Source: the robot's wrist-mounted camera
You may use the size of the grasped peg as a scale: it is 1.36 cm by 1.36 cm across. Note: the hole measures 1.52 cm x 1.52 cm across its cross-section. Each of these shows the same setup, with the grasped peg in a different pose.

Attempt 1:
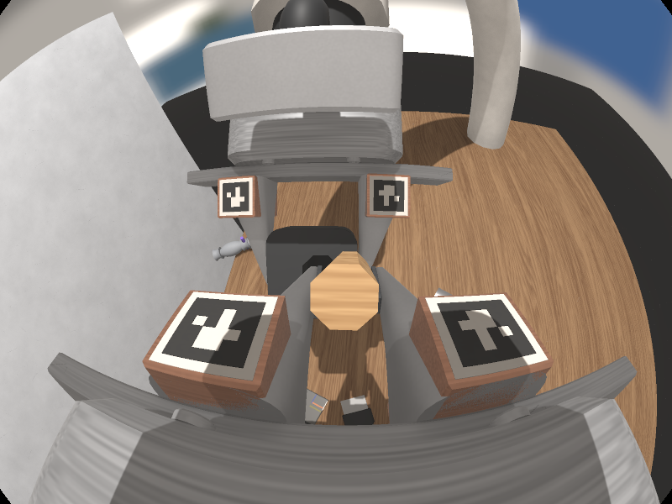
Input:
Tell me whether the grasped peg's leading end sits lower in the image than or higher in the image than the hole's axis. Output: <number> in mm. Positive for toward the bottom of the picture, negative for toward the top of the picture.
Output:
-2.7
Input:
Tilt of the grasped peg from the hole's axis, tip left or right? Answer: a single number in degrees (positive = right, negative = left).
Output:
2.4
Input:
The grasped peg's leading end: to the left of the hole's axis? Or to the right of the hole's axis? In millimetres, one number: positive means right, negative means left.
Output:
11.7
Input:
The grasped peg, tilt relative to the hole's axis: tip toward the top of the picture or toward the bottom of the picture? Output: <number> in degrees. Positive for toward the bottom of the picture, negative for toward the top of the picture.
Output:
6.1
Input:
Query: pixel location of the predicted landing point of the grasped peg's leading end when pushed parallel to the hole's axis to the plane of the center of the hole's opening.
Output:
[349, 267]

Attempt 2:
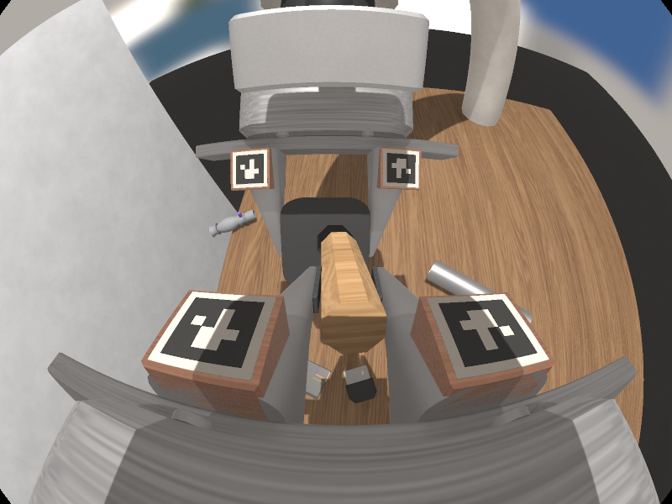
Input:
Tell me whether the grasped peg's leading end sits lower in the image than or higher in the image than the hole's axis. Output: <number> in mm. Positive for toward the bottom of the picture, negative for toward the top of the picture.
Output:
0.4
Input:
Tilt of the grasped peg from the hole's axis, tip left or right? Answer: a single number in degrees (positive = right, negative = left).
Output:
-2.4
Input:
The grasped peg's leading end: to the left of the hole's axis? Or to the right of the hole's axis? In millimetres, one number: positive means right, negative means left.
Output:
1.5
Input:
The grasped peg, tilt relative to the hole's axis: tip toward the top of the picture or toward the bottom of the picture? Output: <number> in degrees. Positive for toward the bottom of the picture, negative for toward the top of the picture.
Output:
-5.5
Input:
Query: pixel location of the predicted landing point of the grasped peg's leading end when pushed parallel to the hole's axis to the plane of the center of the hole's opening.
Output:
[338, 244]

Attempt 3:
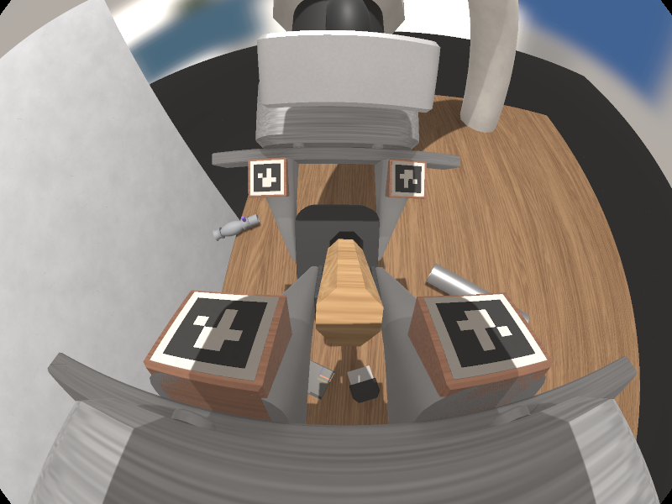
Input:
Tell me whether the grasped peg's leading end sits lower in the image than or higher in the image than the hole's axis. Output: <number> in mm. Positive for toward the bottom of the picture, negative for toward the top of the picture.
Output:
-0.1
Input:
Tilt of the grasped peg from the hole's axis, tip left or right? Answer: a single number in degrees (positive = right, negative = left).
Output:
2.2
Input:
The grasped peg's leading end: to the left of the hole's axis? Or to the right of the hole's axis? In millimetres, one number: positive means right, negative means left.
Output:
-1.6
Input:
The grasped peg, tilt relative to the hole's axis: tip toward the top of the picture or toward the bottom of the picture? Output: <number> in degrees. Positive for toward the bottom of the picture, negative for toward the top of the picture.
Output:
0.3
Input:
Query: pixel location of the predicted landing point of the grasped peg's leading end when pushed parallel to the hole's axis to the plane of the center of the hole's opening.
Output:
[343, 247]

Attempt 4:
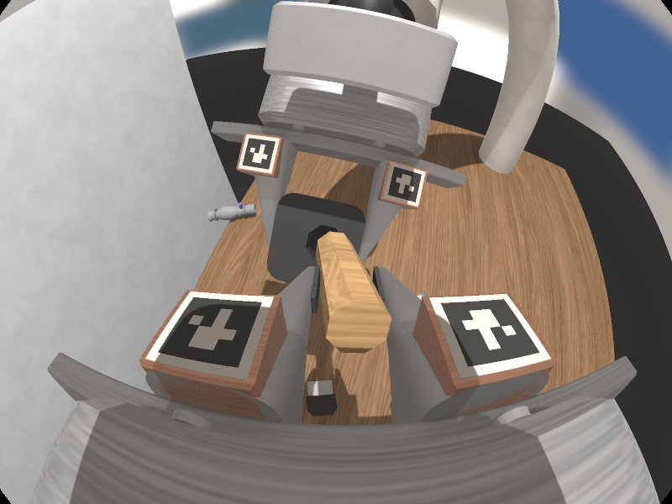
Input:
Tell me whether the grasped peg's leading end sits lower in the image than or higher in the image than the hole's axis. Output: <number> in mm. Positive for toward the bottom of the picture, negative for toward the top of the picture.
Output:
0.8
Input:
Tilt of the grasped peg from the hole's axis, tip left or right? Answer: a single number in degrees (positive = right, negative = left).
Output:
-7.0
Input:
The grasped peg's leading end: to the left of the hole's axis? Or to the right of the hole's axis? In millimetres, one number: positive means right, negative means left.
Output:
4.0
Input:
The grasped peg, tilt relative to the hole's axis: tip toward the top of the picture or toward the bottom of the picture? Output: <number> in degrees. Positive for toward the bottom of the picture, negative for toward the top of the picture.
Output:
-9.3
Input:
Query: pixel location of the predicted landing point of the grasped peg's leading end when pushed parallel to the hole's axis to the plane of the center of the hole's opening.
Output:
[334, 245]

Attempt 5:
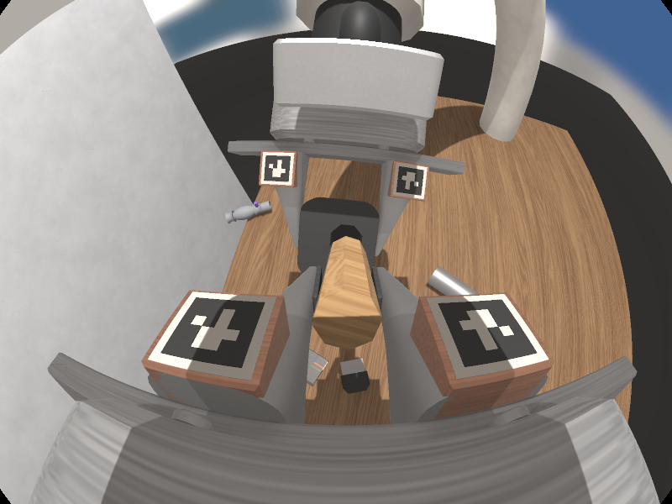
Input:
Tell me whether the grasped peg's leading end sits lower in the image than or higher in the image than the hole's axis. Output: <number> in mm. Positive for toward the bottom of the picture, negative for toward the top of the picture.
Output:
0.4
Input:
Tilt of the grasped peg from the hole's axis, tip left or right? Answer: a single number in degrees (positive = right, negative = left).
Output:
0.0
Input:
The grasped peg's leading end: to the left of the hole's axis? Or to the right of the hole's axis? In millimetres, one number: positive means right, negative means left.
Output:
0.6
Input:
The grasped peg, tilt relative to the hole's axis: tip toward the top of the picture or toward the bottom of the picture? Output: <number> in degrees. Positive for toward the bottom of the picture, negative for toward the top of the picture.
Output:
0.0
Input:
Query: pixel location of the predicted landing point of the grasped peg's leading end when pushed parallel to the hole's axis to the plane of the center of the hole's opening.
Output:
[347, 241]

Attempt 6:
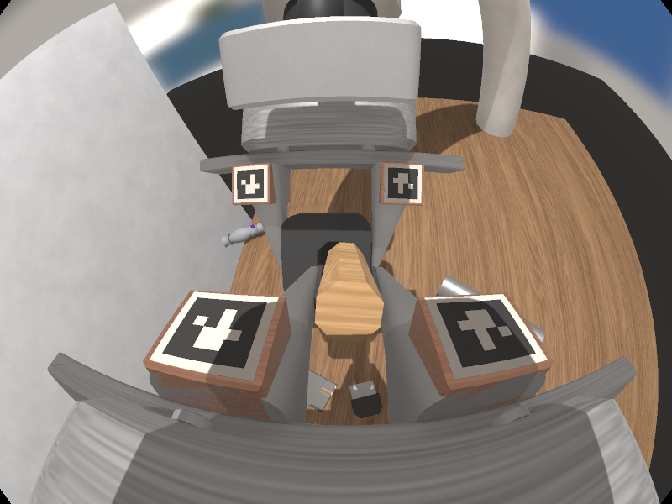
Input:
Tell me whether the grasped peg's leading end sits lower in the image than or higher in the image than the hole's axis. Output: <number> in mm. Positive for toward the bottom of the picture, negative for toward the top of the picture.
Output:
-1.2
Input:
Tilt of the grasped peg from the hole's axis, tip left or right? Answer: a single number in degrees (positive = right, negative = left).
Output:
-2.2
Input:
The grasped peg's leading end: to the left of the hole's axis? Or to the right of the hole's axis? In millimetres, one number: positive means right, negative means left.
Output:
4.2
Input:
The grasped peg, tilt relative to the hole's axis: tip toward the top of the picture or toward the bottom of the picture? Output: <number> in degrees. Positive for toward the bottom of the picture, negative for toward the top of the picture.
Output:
1.6
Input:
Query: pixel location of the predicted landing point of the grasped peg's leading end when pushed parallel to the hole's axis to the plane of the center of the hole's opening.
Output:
[345, 256]

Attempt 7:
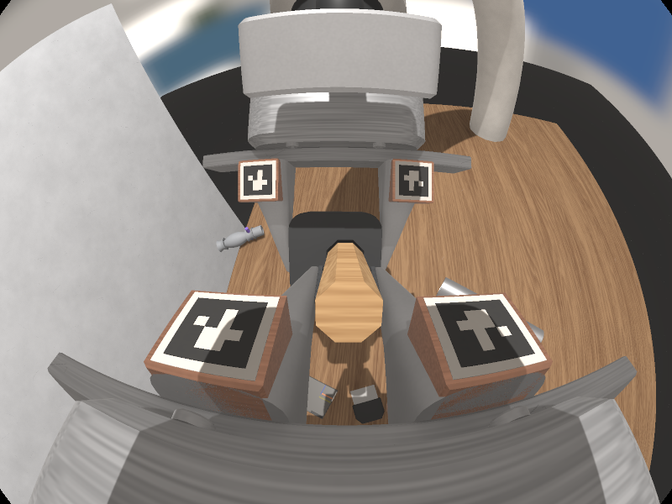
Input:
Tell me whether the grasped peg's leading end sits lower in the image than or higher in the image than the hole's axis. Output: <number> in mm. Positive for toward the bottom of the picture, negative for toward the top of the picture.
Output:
0.0
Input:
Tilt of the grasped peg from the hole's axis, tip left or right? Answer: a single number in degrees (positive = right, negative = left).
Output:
0.0
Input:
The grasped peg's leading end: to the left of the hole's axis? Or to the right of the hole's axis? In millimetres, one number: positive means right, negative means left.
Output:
0.0
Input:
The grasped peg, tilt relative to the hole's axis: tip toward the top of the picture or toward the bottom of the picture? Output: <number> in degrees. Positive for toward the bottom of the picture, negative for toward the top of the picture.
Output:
0.0
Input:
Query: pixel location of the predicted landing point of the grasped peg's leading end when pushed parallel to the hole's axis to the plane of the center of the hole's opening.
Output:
[345, 258]

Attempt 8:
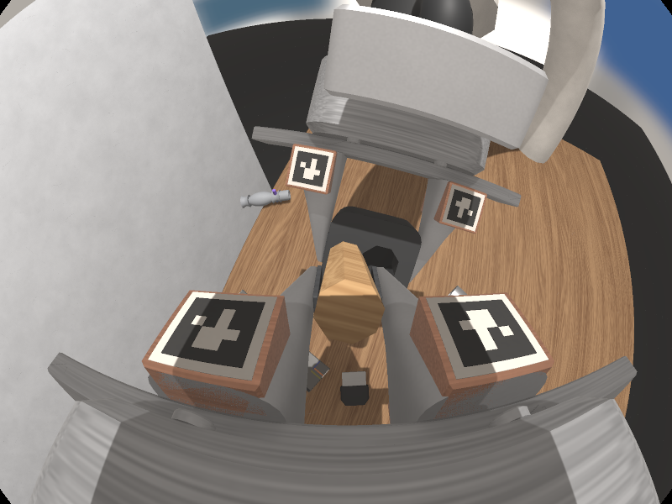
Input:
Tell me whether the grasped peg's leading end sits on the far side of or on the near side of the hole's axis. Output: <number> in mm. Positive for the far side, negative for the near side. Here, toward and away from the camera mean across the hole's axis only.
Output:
-2.7
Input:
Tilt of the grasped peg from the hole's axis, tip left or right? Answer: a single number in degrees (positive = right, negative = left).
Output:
-5.3
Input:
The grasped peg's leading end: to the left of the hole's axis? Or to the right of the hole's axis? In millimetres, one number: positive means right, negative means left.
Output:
-13.7
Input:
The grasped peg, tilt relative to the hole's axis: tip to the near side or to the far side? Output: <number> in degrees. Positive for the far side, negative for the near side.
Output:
6.6
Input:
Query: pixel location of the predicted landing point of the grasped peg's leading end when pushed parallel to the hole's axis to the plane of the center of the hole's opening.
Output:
[346, 256]
